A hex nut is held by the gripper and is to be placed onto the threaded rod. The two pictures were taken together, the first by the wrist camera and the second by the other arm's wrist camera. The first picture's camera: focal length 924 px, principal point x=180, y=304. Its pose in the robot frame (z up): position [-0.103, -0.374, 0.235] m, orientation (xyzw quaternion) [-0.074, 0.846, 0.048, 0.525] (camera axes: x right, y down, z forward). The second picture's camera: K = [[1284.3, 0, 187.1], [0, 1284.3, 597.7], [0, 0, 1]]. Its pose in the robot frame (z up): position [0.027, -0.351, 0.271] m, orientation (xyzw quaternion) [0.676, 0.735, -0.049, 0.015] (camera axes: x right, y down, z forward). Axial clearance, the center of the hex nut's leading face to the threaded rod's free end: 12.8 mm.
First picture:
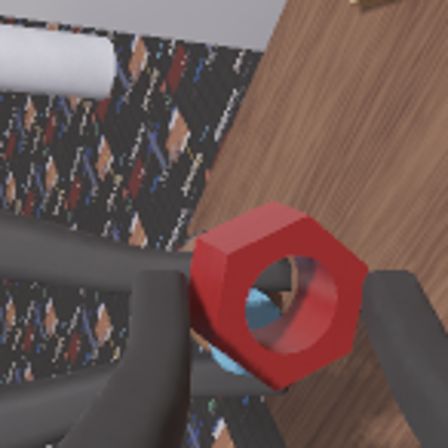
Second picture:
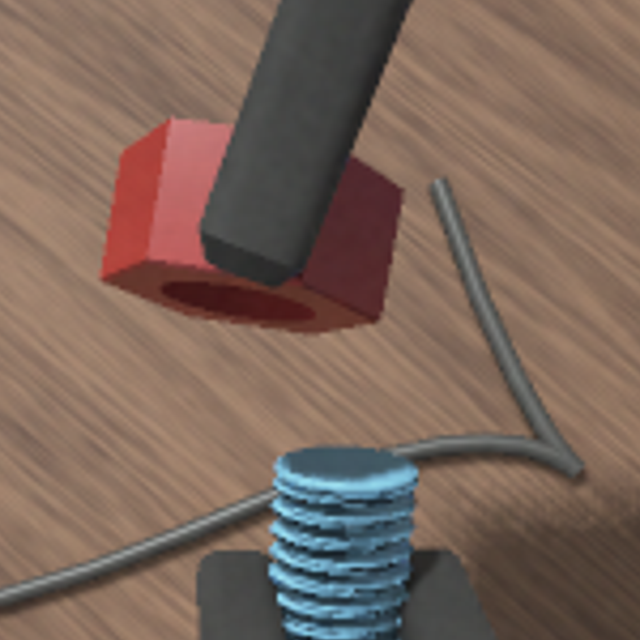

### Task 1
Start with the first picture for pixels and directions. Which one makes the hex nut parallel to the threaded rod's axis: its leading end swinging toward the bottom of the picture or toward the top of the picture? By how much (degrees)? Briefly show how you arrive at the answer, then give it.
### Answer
Leading end at x=255, y=284
10 mm back along its center line: x=291, y=304
If it were straight, that would be at x=264, y=293
The difference has a component of 11.9 px toward the bottom of the picture
At about 8.25 px/mm, that's 11.9 / 8.25 = 1.4 mm
Its back end leans asin(1.4 / 10) = 8° that way, so its leading end points toward the top of the picture
Answer: Down, 8 degrees

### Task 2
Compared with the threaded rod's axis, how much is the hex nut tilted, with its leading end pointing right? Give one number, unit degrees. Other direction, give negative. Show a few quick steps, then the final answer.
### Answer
Leading end at x=255, y=284
10 mm back along its center line: x=291, y=304
If it were straight, that would be at x=264, y=293
The difference has a component of 28.2 px right
At about 8.3 px/mm, that's 28.2 / 8.3 = 3.4 mm
Its back end leans asin(3.4 / 10) = 20° that way, so its leading end points left
Answer: -20

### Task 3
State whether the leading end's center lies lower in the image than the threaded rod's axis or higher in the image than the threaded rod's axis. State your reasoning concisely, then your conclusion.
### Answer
Leading end at x=255, y=284, threaded rod at x=248, y=336
Gap along the axis ≈ 12.8 mm
Pushed straight on, it lands at x=247, y=274
Its miss has a component of 62.7 px toward the top of the picture
Scale that way ≈ 6.84 px/mm
Offset = 62.7 / 6.84 = 9.2 mm
Answer: Higher
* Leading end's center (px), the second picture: x=237, y=302
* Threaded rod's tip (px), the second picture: x=346, y=463
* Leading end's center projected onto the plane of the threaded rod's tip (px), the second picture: x=233, y=462

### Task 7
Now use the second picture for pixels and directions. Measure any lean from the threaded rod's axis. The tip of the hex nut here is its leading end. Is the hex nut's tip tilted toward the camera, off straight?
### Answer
Yes.
